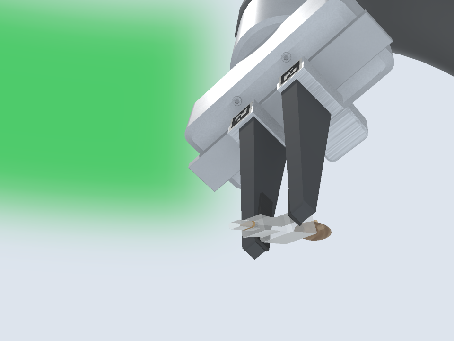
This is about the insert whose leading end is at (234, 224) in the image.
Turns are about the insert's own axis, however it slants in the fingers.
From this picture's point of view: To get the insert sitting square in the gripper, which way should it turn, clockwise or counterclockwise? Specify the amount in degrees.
Counterclockwise, 17 degrees

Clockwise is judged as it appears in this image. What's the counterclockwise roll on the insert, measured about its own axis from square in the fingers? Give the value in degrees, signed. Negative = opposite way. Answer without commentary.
-17

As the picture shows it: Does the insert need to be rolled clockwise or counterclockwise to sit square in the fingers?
Counterclockwise

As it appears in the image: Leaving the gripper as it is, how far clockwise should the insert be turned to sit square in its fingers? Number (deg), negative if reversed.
-17
